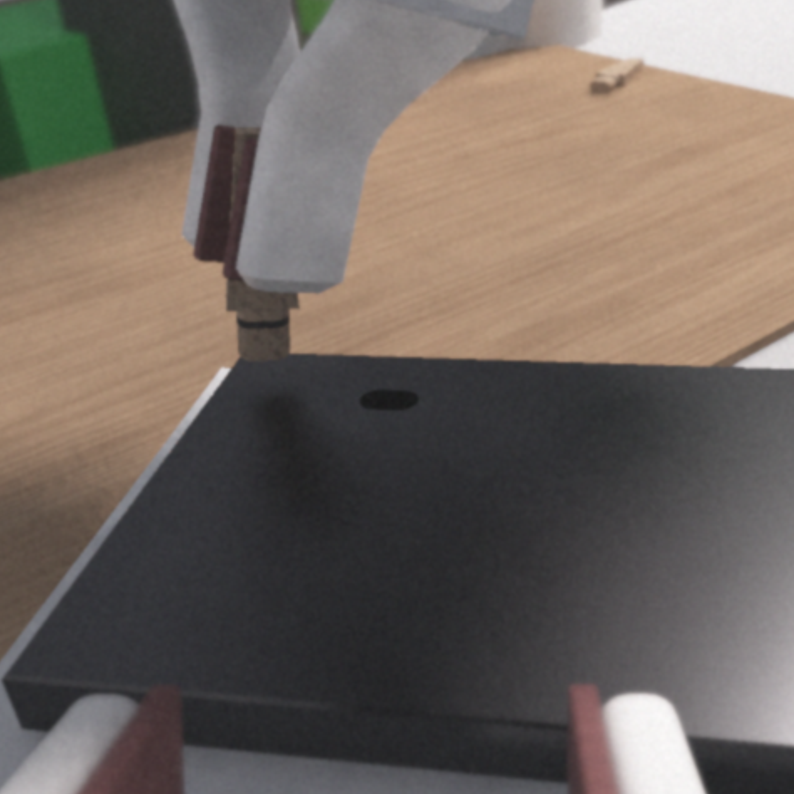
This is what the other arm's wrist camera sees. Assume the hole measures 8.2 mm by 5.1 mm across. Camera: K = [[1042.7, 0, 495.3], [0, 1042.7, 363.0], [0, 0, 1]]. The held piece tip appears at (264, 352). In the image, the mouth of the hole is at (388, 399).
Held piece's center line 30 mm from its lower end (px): (257, 154)
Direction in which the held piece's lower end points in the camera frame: [-0.10, 0.81, 0.58]
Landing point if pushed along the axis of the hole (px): (269, 377)
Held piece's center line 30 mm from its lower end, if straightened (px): (224, 145)
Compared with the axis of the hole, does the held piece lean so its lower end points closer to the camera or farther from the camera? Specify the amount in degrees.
Farther, 7°
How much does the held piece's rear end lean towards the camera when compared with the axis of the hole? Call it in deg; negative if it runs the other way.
7
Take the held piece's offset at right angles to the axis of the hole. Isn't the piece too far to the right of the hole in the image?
No
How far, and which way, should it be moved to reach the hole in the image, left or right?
15.6 mm right
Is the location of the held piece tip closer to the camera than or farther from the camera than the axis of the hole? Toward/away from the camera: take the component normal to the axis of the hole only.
Farther
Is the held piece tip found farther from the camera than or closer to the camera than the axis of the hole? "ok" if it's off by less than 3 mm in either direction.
Farther
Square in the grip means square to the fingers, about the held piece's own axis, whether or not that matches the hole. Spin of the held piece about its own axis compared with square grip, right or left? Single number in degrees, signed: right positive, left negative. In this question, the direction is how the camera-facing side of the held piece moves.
-26
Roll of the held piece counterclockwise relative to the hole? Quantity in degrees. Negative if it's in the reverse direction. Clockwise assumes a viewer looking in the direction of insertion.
22
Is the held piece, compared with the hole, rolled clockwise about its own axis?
No
